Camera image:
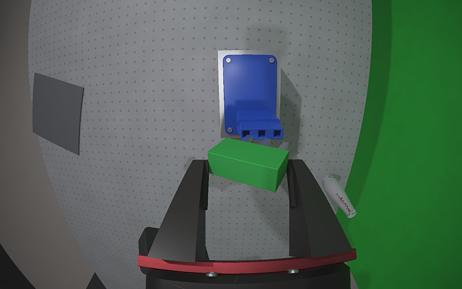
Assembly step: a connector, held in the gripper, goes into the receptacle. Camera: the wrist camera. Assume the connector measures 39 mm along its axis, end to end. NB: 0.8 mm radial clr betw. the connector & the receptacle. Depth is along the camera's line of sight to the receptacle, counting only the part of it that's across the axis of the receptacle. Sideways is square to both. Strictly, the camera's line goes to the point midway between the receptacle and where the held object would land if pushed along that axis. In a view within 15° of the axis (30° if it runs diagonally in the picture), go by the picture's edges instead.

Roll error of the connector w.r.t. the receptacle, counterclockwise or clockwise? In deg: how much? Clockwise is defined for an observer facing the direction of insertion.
1° clockwise
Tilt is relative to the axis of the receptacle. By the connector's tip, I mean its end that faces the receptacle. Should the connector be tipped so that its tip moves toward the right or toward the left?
Its tip should move toward the left.
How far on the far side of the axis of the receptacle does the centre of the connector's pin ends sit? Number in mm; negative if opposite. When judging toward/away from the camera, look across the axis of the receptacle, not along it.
-3.9
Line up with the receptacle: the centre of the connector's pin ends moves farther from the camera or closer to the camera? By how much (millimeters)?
3.9 mm farther
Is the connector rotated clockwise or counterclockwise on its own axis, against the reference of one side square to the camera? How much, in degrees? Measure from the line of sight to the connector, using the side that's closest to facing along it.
34° counterclockwise
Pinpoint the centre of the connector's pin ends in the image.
(267, 141)
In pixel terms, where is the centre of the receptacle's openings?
(262, 134)
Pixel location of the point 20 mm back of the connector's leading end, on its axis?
(255, 154)
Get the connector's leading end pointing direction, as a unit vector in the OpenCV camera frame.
[0.48, -0.39, 0.79]
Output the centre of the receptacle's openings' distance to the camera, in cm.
15.7 cm
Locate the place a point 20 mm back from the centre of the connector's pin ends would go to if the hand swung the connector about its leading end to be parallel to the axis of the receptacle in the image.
(272, 153)
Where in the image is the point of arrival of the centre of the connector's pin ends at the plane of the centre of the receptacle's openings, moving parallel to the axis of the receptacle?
(261, 128)
